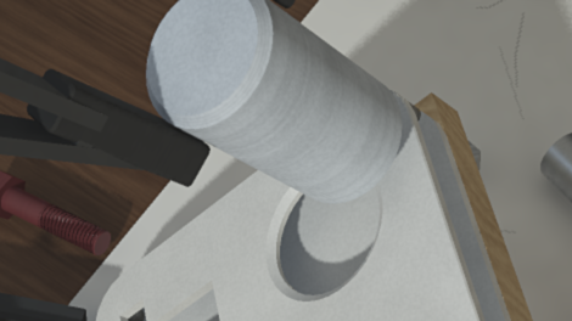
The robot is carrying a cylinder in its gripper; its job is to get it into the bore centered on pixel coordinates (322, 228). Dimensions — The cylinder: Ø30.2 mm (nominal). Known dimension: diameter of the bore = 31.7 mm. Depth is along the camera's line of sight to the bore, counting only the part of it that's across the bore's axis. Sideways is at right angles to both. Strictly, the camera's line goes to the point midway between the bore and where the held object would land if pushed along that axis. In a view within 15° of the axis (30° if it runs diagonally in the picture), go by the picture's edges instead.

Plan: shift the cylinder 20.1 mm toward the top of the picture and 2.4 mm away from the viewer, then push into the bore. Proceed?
No. That move goes the wrong way. Tilt the cylinder's back end 11° away from the viewer, pivoting on its tip. Move the cylinder 20.1 mm toward the bottom of the picture and 2.4 mm away from the viewer. Then push it straight in.

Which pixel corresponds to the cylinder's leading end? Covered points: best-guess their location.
(347, 141)

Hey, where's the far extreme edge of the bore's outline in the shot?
(284, 205)

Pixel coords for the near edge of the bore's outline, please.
(362, 254)

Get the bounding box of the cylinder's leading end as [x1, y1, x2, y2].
[299, 86, 398, 197]

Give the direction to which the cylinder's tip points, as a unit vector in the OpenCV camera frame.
[0.50, 0.20, 0.84]

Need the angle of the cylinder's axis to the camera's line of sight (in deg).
38°

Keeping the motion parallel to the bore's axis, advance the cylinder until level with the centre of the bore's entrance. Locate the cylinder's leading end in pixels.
(372, 157)

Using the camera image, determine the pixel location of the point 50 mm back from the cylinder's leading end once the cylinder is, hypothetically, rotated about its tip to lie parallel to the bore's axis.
(186, 39)

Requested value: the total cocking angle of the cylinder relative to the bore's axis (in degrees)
11°
